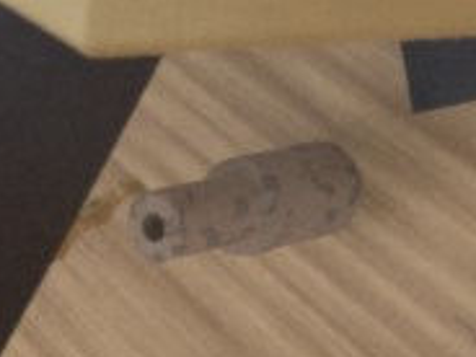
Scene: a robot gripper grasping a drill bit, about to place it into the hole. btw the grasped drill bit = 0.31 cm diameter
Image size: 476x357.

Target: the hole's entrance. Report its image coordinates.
(152, 227)
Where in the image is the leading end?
(135, 183)
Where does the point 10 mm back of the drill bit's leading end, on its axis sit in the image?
(81, 226)
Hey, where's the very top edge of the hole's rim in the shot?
(149, 212)
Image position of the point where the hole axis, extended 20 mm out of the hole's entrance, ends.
(31, 255)
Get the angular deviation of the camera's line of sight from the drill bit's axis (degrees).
46
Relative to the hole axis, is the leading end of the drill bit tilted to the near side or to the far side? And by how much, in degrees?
3 deg to the far side
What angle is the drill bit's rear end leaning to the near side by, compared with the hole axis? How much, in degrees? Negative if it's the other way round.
3
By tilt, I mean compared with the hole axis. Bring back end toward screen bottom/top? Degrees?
Toward screen top, 20°
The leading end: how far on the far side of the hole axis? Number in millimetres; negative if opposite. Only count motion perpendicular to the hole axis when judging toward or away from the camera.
-12.9
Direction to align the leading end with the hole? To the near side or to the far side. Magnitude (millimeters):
12.9 mm to the far side
